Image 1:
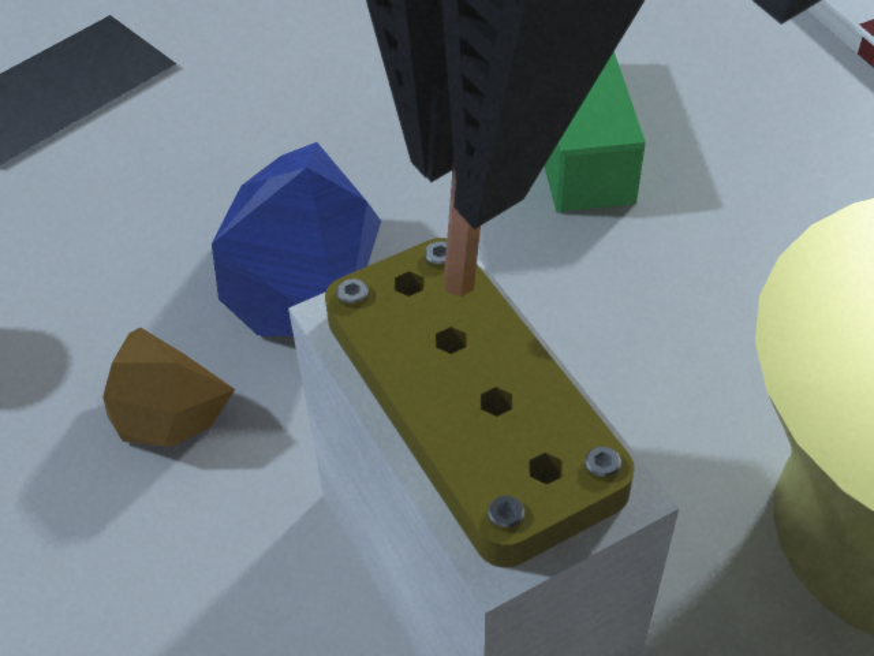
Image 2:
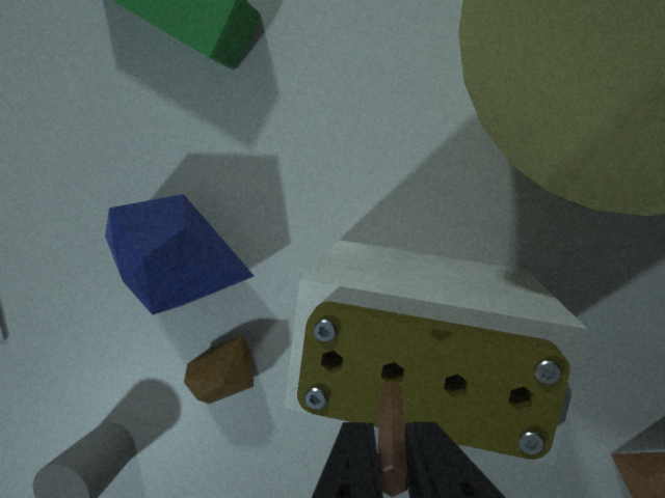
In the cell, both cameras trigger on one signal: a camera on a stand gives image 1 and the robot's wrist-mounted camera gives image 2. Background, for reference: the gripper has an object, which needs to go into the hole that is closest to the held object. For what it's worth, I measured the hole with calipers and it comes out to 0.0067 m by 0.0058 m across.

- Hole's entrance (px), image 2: [392, 373]
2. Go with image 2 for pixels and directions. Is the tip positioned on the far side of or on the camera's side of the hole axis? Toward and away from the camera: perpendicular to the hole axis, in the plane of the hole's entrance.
Camera's side
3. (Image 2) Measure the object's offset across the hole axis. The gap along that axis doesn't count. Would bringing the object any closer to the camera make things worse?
Yes
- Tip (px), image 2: [391, 391]
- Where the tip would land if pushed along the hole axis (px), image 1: [459, 335]
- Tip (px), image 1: [458, 286]
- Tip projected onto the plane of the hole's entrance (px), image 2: [393, 366]
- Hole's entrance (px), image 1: [450, 340]
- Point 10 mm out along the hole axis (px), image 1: [450, 306]
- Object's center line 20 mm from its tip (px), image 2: [391, 432]
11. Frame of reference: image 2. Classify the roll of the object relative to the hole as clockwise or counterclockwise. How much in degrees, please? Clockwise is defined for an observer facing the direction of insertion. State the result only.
8 degrees counterclockwise
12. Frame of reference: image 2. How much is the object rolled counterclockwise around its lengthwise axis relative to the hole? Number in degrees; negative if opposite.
8
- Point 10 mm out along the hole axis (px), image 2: [391, 390]
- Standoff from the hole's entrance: 14 mm
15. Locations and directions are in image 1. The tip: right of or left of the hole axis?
Right
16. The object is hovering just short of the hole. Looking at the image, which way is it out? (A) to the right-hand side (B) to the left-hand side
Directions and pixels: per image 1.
A
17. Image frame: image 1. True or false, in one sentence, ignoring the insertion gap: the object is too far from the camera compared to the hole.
True, it is too far from the camera.
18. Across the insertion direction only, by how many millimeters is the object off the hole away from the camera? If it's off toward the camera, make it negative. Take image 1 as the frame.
+1 mm
